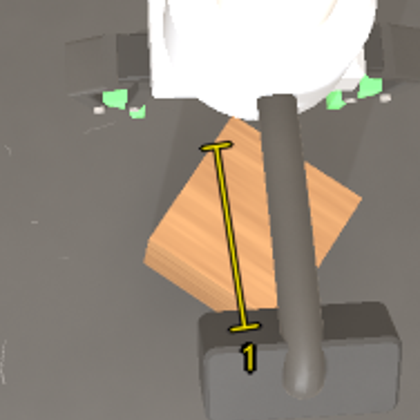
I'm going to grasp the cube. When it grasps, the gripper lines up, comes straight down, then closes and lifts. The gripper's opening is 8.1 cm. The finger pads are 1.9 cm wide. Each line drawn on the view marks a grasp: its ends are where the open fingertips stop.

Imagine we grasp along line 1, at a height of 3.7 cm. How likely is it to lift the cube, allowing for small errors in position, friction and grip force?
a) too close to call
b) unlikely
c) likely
b
